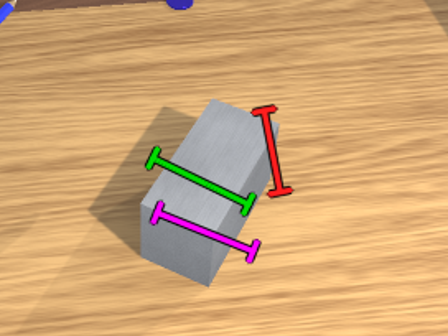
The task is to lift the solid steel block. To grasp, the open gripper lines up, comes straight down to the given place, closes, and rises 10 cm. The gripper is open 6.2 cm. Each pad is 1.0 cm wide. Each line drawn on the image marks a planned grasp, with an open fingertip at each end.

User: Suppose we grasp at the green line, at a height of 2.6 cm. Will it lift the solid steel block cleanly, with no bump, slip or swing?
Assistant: Yes.
